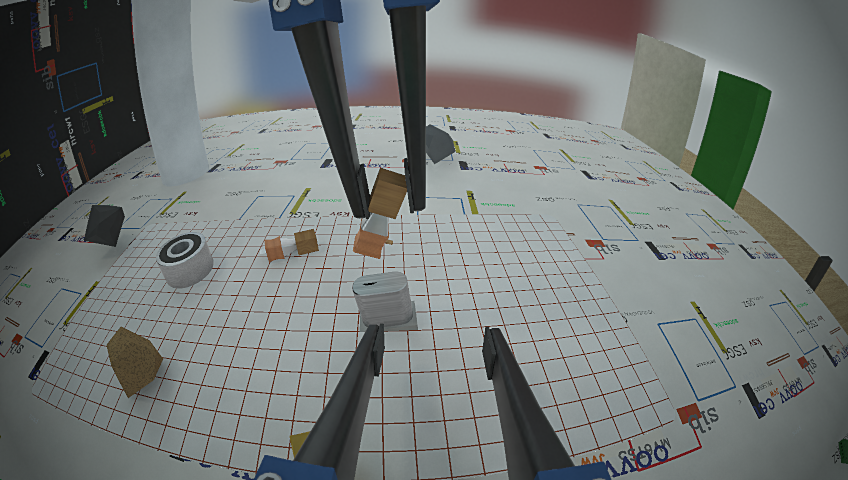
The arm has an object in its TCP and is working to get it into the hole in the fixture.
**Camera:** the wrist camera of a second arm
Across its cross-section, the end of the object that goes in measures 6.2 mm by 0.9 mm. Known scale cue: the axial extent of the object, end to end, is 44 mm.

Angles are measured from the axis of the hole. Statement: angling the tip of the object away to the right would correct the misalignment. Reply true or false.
true
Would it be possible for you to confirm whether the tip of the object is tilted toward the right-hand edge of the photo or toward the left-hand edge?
It is tilted toward the left-hand edge.
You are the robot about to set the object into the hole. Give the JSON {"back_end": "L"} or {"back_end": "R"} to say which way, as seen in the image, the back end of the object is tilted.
{"back_end": "R"}
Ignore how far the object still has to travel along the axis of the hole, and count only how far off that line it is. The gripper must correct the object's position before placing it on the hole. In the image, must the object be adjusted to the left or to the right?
To the left
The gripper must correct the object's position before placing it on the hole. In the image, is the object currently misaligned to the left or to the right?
To the right
